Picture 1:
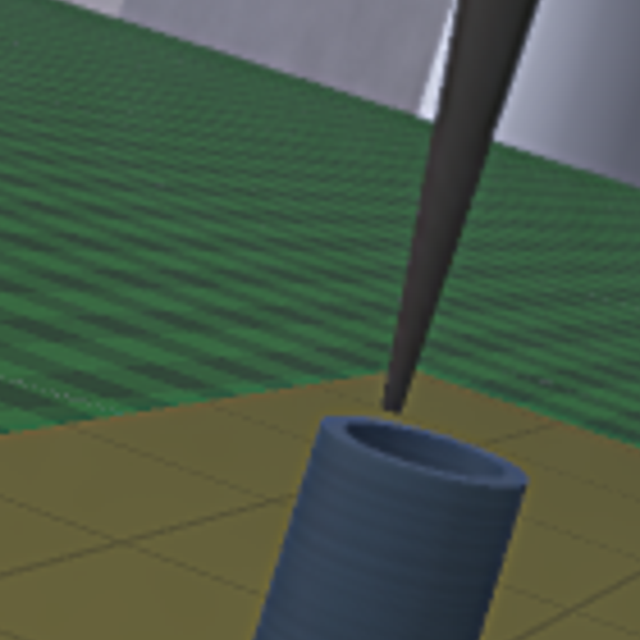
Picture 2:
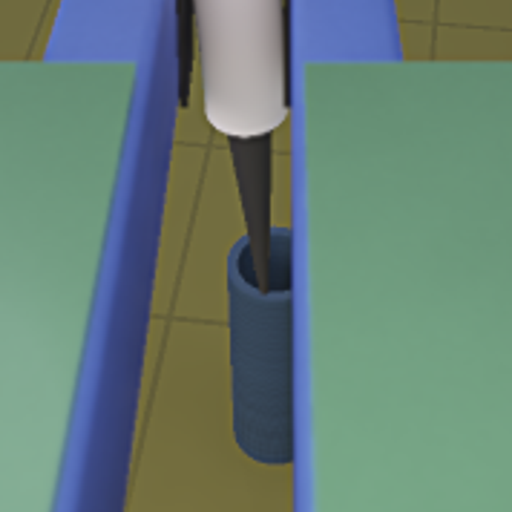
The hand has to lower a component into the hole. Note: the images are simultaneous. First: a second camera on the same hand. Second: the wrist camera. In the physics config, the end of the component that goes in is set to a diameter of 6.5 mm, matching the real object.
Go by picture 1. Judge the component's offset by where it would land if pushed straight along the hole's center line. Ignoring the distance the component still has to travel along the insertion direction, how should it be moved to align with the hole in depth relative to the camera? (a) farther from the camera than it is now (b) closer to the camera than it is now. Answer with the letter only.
a
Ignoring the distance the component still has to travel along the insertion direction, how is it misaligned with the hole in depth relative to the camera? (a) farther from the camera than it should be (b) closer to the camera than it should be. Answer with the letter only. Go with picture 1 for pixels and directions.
b
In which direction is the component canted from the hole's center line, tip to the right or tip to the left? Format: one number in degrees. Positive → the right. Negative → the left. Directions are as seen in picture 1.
3
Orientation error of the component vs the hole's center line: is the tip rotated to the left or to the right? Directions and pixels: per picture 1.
Right
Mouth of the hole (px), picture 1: (425, 450)
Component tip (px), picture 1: (390, 410)
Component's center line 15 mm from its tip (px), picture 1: (450, 180)
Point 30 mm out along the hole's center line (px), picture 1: (558, 18)
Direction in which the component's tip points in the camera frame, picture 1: [-0.25, 0.97, -0.03]
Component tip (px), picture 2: (264, 291)
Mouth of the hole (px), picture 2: (274, 262)
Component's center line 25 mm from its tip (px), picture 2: (253, 171)
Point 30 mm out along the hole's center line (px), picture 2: (273, 121)
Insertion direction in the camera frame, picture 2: [0.00, 0.76, 0.65]
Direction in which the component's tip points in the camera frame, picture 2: [0.05, 0.77, 0.63]
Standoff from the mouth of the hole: 3.3 mm
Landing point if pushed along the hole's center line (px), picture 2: (264, 305)
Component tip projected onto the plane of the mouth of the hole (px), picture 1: (375, 459)
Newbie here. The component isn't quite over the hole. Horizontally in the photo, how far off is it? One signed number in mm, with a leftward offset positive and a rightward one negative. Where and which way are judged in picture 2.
+1.6 mm
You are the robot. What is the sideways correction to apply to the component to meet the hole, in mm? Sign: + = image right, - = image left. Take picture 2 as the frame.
+1.6 mm
